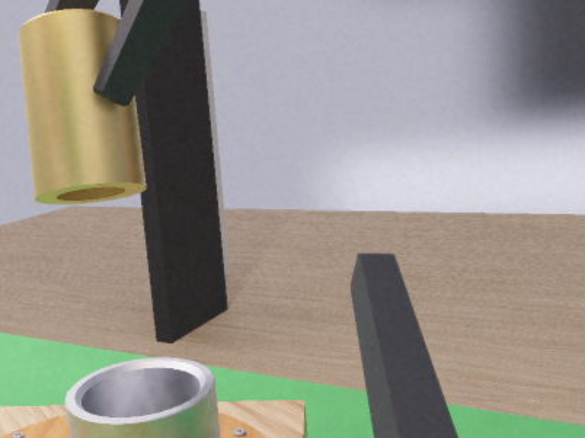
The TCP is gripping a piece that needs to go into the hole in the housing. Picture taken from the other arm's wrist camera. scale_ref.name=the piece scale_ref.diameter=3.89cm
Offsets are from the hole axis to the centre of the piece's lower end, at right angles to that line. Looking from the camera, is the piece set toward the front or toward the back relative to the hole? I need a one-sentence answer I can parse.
It is set toward the back.
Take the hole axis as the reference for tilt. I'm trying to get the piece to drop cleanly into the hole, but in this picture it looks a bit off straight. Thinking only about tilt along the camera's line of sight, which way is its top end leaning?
Away from the camera
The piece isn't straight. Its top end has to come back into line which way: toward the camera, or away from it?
toward
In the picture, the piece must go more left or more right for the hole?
More right
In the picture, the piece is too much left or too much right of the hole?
Too much left
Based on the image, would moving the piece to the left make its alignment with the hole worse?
Yes
